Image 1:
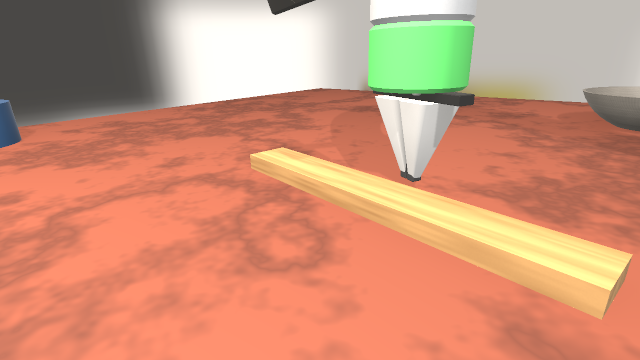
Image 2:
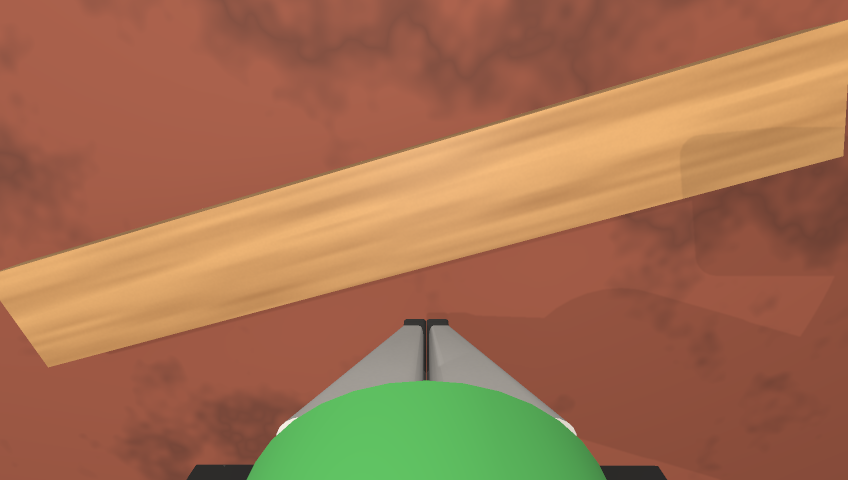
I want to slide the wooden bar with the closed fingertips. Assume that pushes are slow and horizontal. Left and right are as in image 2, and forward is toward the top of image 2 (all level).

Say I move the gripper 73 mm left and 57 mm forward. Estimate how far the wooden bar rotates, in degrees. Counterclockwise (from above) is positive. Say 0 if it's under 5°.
-22

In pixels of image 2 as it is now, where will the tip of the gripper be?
[170, 153]

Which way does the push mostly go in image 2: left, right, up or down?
left

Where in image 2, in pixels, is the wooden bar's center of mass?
[389, 214]

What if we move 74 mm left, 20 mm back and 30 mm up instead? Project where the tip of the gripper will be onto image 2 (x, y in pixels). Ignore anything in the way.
[156, 449]
